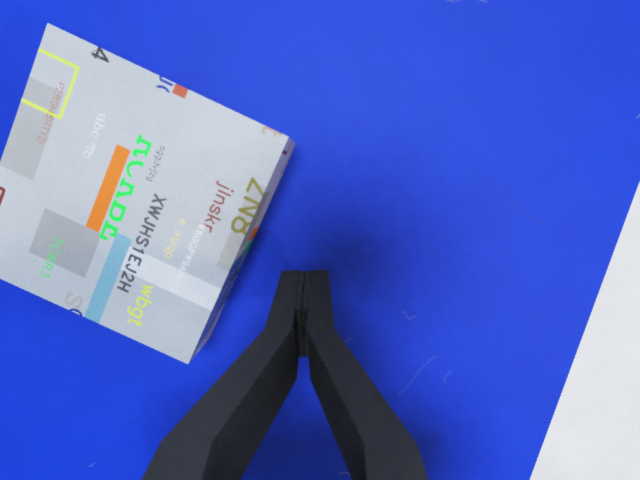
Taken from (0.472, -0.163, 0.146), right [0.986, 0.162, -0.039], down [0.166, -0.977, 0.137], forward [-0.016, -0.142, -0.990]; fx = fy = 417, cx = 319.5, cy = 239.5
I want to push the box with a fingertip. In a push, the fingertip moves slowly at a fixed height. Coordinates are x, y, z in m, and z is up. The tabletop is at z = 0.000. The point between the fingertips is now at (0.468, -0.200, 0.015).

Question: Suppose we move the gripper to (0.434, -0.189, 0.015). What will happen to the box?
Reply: It slides along with almost no turn.

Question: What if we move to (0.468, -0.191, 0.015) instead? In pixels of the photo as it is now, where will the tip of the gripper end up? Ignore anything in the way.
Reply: (311, 267)

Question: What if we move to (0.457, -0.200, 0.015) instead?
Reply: (273, 289)

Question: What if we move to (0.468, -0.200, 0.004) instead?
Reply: (308, 286)
